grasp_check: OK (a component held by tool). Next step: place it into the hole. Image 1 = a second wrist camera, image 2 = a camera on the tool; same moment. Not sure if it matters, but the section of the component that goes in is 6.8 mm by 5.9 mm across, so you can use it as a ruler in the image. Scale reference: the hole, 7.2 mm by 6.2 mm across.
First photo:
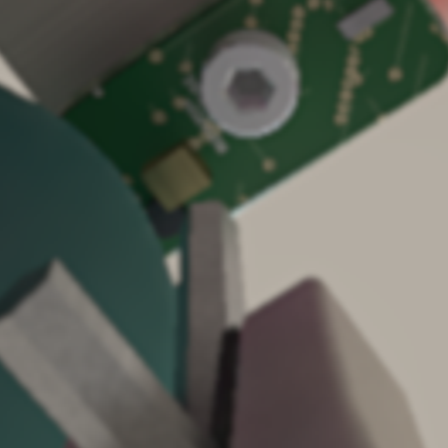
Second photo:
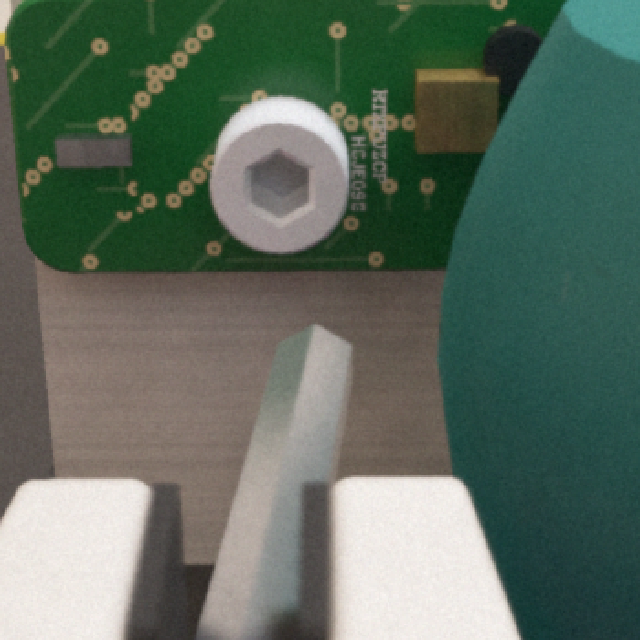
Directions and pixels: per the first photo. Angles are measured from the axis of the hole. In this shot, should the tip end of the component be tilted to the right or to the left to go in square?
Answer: It should be tilted to the right.

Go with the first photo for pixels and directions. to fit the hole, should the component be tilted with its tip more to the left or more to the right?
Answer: right

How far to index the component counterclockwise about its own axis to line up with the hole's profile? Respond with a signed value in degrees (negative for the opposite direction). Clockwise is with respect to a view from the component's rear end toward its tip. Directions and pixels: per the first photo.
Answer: 0

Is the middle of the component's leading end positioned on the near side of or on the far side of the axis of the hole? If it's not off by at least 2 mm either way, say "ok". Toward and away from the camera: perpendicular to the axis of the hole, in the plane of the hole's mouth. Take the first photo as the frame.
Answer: far side

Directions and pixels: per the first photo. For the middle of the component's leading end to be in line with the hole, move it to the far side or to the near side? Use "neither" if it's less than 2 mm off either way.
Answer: near side

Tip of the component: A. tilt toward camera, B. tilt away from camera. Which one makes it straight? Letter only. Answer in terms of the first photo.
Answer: A

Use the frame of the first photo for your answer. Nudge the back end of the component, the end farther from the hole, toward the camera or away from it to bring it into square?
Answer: Away from it
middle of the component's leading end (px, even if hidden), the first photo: (208, 225)
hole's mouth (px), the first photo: (248, 89)
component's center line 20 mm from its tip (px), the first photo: (210, 292)
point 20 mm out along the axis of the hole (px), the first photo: (243, 126)
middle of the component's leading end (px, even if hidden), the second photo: (315, 361)
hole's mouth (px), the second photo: (279, 188)
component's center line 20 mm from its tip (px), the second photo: (292, 467)
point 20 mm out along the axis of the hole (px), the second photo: (274, 251)
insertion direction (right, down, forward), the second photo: [0.01, -0.49, 0.87]
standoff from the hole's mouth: 49.8 mm
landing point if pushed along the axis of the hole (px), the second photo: (318, 179)
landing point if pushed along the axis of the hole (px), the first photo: (230, 109)
